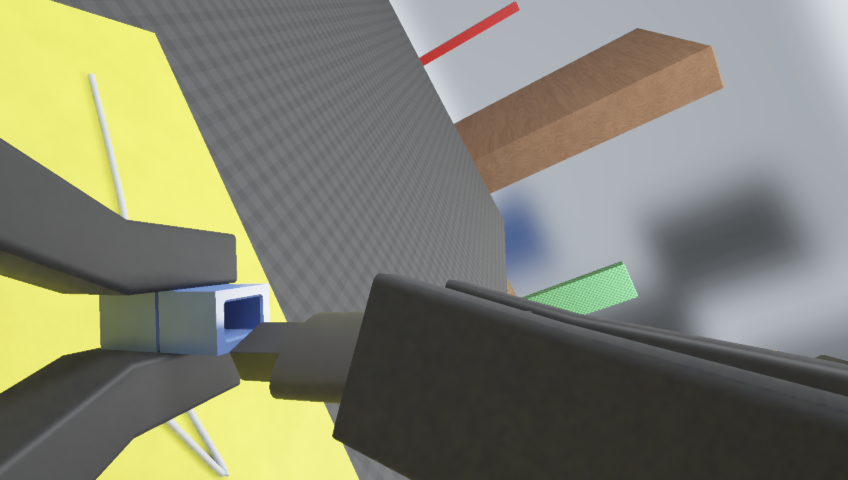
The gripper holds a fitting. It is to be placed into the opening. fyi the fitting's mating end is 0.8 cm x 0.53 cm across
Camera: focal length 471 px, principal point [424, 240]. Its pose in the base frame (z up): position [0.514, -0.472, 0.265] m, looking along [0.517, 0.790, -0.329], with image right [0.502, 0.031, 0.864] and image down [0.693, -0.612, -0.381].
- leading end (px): [251, 350]
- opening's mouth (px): [245, 316]
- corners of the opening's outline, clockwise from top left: [225, 302], [261, 296], [262, 329], [226, 340]
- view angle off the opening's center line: 50°
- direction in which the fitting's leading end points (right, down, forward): [-0.94, 0.06, 0.35]
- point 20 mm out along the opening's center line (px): [361, 319]
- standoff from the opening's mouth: 1.2 mm
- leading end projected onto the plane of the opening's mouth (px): [244, 349]
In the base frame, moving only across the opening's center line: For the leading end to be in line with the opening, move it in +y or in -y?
+y
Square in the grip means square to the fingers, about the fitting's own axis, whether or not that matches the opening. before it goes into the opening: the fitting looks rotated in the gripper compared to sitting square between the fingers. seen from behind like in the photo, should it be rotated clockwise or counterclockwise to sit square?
clockwise
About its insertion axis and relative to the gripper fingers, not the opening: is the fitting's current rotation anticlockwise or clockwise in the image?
anticlockwise
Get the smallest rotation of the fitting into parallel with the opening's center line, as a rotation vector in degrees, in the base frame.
[0, 2, 0]
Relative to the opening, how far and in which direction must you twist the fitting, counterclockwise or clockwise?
Twist it 24° clockwise.
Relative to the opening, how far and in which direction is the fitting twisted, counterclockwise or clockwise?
It's twisted 24° counterclockwise.
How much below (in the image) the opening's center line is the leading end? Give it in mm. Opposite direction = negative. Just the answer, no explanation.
5.0
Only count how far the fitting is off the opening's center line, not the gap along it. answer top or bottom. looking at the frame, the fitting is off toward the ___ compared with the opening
bottom
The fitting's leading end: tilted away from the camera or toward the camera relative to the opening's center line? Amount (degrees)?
away, 2°
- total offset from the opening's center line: 5.1 mm
